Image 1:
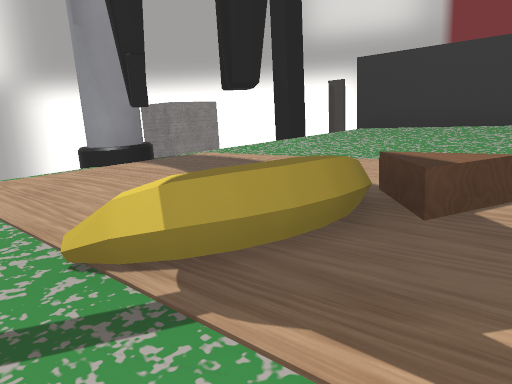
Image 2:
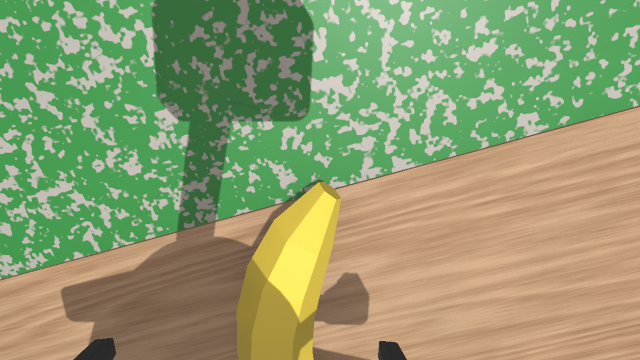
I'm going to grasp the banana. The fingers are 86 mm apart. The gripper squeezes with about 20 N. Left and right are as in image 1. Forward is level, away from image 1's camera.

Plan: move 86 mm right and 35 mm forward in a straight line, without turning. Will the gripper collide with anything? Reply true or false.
false
